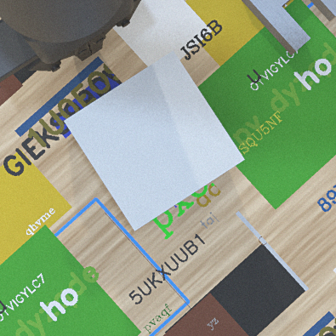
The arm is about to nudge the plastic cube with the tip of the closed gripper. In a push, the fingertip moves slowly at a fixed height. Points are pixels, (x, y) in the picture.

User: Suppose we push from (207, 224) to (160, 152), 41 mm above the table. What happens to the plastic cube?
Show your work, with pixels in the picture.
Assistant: In the picture, it goes mostly up.
The center of mass is at (152, 144).
The push's line passes through the center of mass.
Pushing up, through the center of mass, slides it with almost no turn.
Answer: It slides along with almost no turn.
